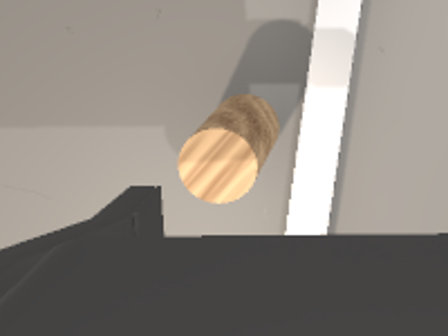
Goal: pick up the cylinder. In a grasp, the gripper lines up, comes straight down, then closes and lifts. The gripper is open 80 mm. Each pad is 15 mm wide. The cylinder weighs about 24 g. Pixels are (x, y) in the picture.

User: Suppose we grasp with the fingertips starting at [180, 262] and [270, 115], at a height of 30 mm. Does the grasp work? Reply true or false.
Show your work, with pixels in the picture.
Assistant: Way in: clear.
The fingers overlap it by 19 mm from their tips.
Width at the pads: 31 mm
Once gripped, the pads press on it head-on.
Weight: about 24 g
Center of mass: [232, 144], 8 mm horizontally from the middle of where it's gripped
The pads can hold that.
Answer: true
